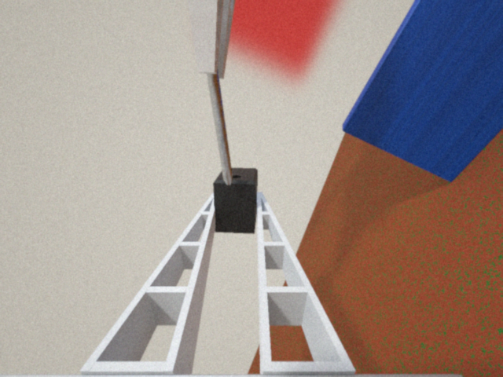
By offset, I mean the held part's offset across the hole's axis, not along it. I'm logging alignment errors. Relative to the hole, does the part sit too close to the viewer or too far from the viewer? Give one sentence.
It sits too close to the viewer.
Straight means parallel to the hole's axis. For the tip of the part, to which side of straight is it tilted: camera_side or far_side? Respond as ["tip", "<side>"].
["tip", "far_side"]
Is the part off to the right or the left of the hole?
It's off to the left.
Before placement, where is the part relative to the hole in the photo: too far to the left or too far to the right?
It's too far to the left.
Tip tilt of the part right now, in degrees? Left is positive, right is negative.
-6°
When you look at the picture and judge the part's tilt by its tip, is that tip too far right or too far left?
The tip is too far right.
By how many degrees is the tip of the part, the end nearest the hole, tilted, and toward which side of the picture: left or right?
6° to the right
